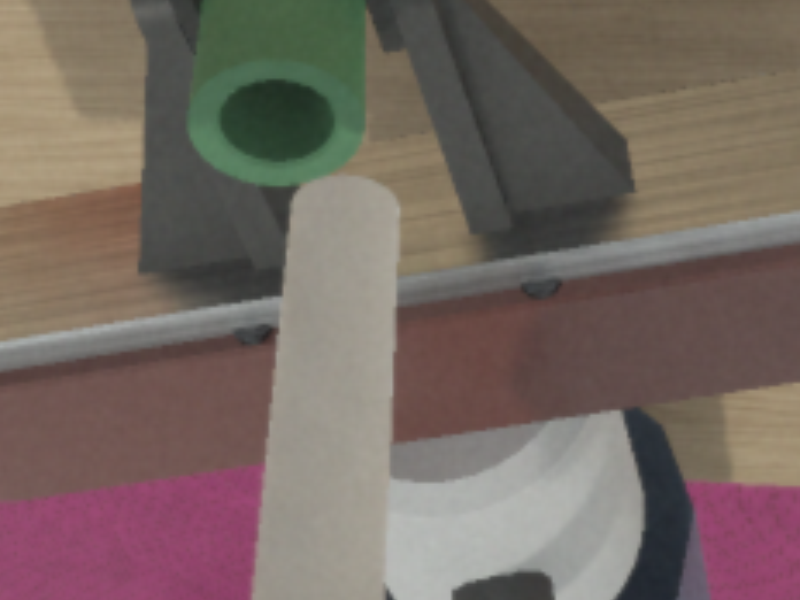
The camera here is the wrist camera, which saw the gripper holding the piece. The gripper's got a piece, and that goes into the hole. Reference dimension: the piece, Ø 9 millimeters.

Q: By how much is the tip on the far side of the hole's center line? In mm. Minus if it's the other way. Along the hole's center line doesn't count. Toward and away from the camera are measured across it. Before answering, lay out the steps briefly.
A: Tip at (345, 208), hole at (276, 124)
Gap along the axis ≈ 11.2 mm
Pushed straight in, it lands at (347, 112)
Its miss has a component of 15.0 px closer to the camera
Scale that way ≈ 7.99 px/mm
Offset = 15.0 / 7.99 = 1.9 mm
=> -1.9

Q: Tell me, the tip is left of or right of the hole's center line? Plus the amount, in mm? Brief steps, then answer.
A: Tip at (345, 208), hole at (276, 124)
Gap along the axis ≈ 11.2 mm
Pushed straight in, it lands at (347, 112)
Its miss has a component of 70.3 px right
Scale that way ≈ 11.25 px/mm
Offset = 70.3 / 11.25 = 6.2 mm
=> 6.2 mm right

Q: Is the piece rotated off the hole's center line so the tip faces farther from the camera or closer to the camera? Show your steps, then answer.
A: Tip at (345, 208)
30 mm back along its center line: (321, 561)
If it were straight, that would be at (338, 544)
The difference has a component of 19.0 px farther from the camera
At about 8.04 px/mm, that's 19.0 / 8.04 = 2.4 mm
Its rear end leans asin(2.4 / 30) = 5° that way, so its tip points closer to the camera
=> closer

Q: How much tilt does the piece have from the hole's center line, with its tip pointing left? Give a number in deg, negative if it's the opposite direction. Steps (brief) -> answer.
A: Tip at (345, 208)
30 mm back along its center line: (321, 561)
If it were straight, that would be at (338, 544)
The difference has a component of 15.9 px left
At about 14.56 px/mm, that's 15.9 / 14.56 = 1.1 mm
Its rear end leans asin(1.1 / 30) = 2° that way, so its tip points right
=> -2
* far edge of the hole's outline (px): (275, 165)
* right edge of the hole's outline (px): (334, 126)
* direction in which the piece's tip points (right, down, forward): [0.02, -0.65, 0.76]
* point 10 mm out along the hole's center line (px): (270, 210)
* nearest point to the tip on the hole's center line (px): (269, 221)
